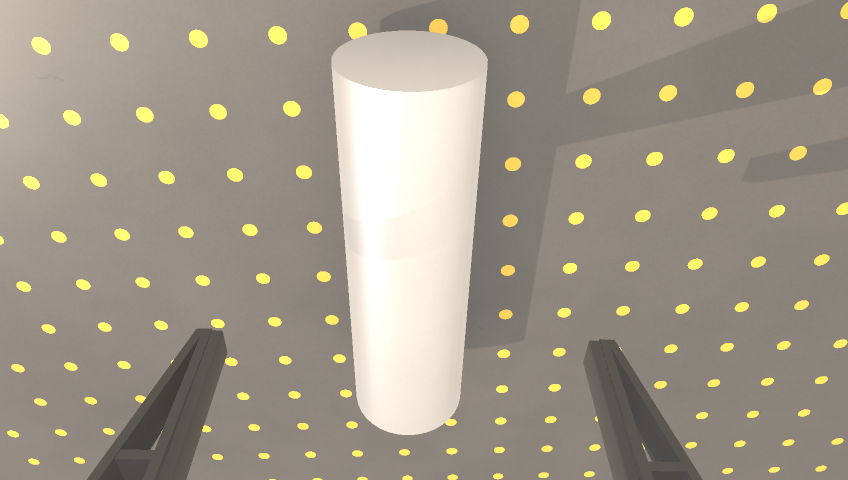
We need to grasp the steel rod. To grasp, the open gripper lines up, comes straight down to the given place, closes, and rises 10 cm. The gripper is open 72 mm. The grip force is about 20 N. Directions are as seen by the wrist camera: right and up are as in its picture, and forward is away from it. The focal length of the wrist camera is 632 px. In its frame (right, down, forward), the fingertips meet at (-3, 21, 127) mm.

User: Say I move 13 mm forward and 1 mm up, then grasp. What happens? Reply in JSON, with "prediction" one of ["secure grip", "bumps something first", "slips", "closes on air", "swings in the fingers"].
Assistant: {"prediction": "closes on air"}

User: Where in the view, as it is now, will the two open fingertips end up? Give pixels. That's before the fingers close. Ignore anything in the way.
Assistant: (244, 327) and (569, 335)
